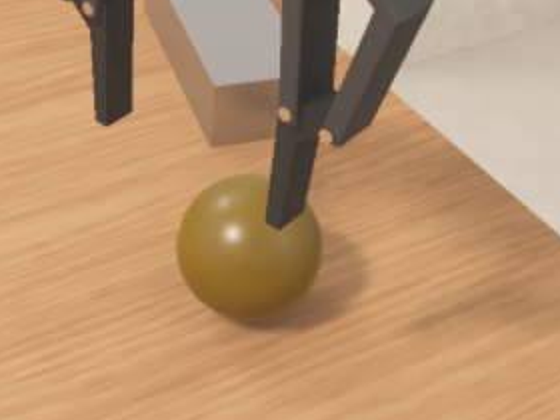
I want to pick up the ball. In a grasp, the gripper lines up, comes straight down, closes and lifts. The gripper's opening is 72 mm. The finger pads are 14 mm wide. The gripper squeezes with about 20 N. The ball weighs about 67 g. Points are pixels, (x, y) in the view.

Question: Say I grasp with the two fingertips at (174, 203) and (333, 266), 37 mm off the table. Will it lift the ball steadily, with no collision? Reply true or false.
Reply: true
